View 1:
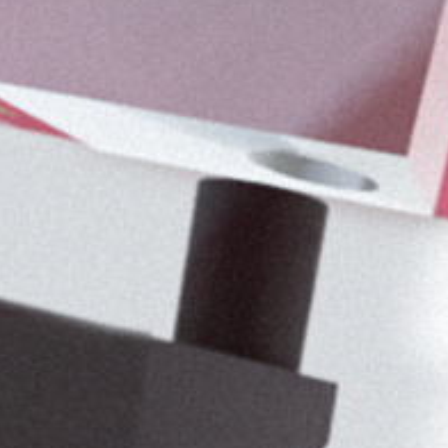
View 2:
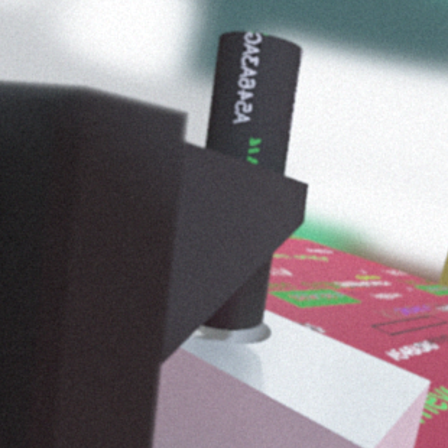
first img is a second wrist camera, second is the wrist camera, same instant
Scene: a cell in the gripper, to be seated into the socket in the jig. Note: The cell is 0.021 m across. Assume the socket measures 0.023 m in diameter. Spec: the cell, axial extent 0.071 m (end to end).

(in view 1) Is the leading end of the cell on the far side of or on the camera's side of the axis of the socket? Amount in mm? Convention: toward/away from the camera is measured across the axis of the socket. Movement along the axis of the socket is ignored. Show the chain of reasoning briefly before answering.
View 1: tip at (264, 193), socket at (313, 172)
View 2: tip at (223, 316), socket at (232, 325)
Let g be the gap along the axis, d the offset away from view 1's camera, and s the offset to the right in view 1
s ≈ -6.9 mm
In view 1 it looks 4.9 mm out along the axis: 0.98 g + 0.18 d = 4.9
In view 2 it looks -2.7 mm across the axis (right is positive): 0.8 d - 0.6 s = -2.7
Solving: g = 6.6 mm, d = -8.5 mm
So: camera's side, 8.5 mm
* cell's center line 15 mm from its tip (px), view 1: (248, 289)
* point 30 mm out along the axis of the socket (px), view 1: (273, 346)
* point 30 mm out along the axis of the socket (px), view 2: (252, 223)
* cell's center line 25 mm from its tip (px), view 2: (236, 221)
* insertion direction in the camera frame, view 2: [-0.20, 0.97, 0.11]
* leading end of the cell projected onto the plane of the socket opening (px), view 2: (219, 339)
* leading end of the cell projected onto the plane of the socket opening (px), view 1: (273, 151)
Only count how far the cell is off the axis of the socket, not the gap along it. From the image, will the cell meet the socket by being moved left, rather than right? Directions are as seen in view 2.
No
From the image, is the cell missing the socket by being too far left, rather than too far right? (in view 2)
Yes
